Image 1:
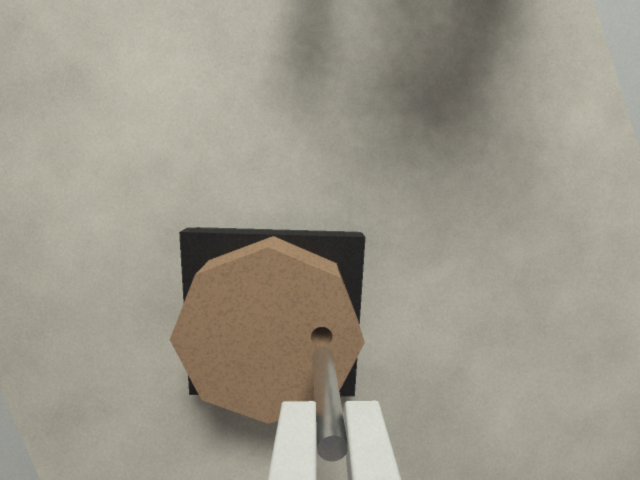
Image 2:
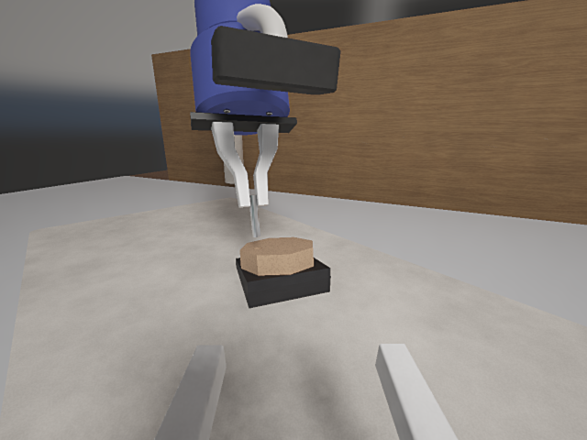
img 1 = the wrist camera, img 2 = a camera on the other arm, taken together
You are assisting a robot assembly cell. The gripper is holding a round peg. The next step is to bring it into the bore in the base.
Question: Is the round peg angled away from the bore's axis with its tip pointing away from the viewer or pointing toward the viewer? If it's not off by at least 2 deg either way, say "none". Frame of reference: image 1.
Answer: none
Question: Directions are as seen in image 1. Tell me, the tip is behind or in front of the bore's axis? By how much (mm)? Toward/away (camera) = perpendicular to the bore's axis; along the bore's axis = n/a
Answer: behind, 1.4 mm
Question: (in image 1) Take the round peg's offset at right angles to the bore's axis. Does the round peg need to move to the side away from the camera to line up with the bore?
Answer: No
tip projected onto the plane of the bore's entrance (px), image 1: [321, 340]
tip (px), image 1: [322, 356]
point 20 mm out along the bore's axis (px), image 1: [324, 371]
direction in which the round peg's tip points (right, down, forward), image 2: [0.07, 0.99, 0.16]
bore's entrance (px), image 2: [257, 248]
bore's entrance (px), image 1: [321, 336]
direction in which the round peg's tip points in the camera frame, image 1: [-0.05, -0.23, 0.97]
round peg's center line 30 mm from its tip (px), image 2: [253, 201]
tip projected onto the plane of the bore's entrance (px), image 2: [257, 248]
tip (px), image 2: [256, 236]
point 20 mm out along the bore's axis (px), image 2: [256, 225]
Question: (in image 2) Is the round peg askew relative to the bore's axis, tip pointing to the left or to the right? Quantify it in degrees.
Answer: right, 1 deg
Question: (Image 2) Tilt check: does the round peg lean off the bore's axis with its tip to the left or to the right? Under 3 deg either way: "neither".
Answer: neither
